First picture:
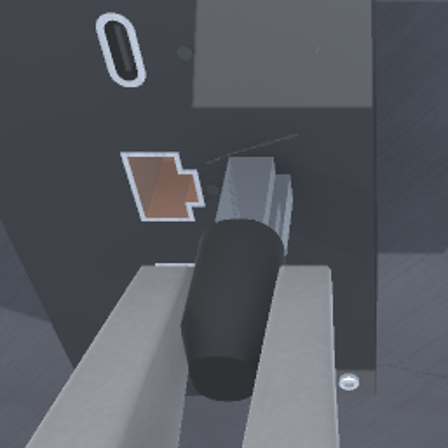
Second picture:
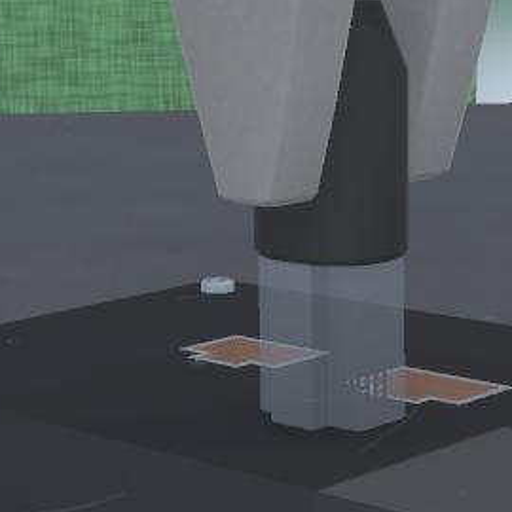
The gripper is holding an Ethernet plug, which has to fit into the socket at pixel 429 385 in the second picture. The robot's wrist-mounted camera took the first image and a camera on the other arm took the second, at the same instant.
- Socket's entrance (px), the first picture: [159, 188]
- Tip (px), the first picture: [256, 186]
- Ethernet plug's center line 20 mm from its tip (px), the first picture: [240, 278]
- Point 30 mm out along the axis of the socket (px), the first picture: [114, 335]
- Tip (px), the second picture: [332, 415]
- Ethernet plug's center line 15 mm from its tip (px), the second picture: [330, 253]
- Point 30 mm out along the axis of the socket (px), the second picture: [430, 76]
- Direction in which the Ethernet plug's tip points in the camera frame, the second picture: [0.02, 0.98, 0.18]
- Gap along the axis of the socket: 0 mm
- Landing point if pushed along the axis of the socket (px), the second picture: [332, 416]
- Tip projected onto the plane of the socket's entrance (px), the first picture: [256, 185]
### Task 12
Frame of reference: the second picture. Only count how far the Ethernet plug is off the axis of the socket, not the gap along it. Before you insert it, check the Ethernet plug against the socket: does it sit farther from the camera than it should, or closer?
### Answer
Closer
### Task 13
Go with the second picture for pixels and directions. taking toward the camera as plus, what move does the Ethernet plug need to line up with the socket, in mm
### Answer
-12 mm
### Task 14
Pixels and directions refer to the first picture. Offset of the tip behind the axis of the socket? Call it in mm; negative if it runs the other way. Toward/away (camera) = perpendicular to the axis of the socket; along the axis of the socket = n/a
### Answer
-6
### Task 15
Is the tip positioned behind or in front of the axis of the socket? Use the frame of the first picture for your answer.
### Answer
In front
